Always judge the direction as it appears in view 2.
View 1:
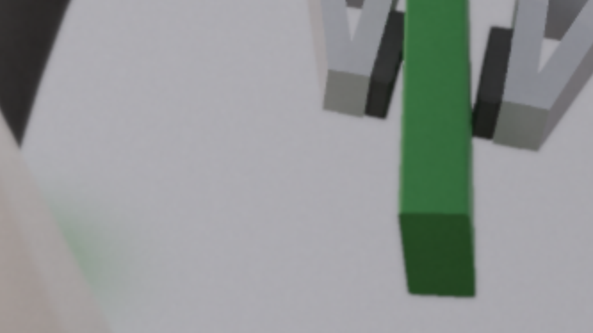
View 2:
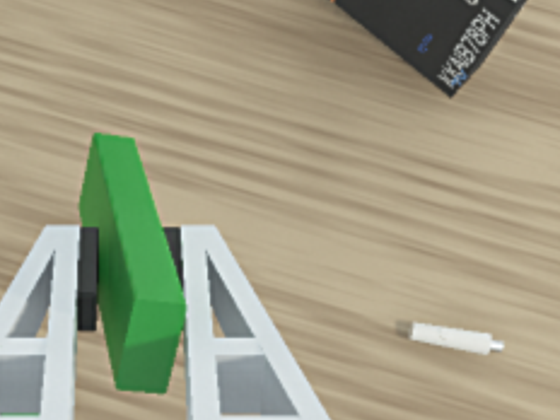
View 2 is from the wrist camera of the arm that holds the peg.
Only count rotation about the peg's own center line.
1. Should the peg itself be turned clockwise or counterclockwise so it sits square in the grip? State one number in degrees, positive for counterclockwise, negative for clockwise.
+11
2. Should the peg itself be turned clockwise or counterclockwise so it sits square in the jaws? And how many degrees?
Counterclockwise, 11°
